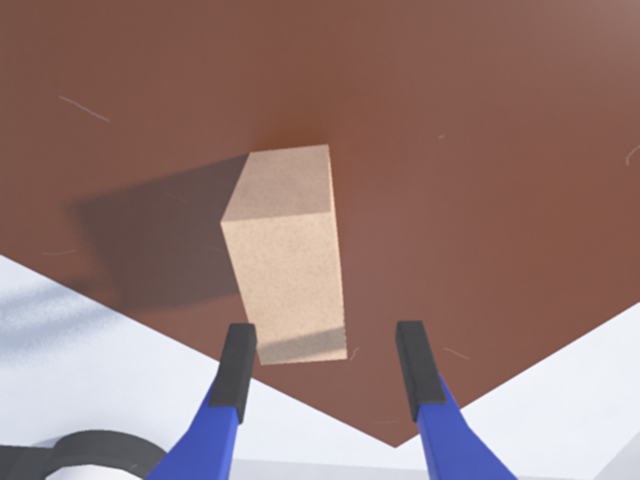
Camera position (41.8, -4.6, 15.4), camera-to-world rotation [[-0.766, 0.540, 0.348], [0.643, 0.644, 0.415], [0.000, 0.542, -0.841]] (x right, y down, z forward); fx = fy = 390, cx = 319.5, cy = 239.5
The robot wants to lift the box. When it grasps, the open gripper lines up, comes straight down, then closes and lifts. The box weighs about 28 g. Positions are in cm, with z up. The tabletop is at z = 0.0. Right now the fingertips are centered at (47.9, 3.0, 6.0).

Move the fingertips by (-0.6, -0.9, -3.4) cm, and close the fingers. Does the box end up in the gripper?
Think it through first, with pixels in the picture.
Open fingertips: (263, 251) and (381, 249)
Their height above the table: 2.6 cm
Way in: a finger hits the box at (250, 312).
Answer: No.
